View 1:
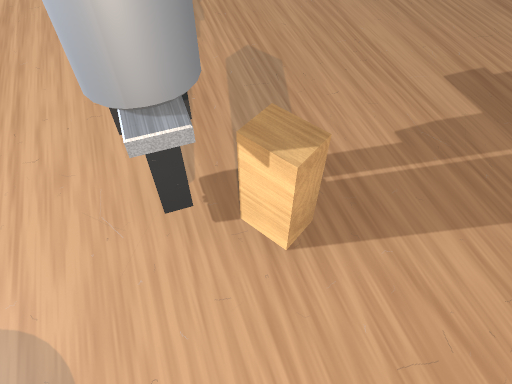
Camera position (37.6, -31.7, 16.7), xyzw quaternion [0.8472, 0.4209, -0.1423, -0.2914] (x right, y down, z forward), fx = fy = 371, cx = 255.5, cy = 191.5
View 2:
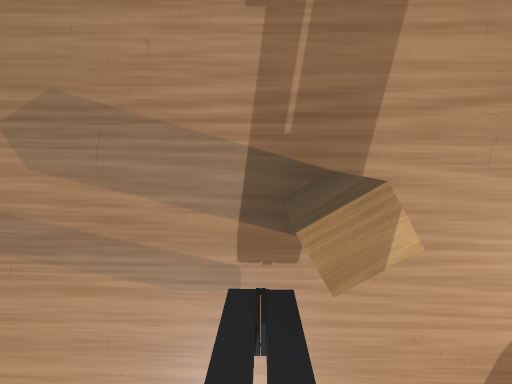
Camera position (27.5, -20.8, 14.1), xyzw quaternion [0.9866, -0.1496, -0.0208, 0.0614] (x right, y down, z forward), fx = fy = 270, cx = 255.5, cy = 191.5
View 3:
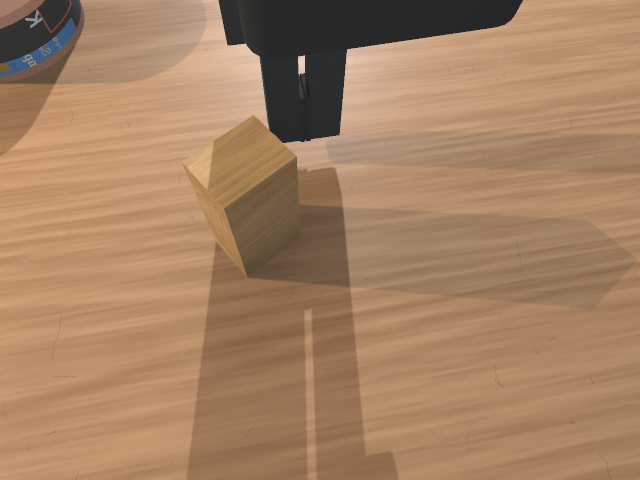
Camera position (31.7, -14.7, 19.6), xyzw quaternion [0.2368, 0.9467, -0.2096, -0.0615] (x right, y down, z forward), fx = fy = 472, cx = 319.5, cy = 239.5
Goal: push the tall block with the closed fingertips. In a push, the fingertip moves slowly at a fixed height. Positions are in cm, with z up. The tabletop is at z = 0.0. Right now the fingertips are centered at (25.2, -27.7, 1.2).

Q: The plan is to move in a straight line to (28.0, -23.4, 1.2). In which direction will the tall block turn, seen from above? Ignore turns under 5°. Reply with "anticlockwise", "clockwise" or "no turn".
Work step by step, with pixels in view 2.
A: The push goes from (260, 301) to (288, 205).
In view 2, it goes mostly up.
The center of mass is at (332, 217). Projected to the push's height, it's at (322, 208).
The push's line passes left of the center of mass.
Pushing up, left of the center of mass, turns it clockwise.
Answer: clockwise

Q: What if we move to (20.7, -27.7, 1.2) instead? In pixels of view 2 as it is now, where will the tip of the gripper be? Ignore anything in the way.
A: (176, 324)
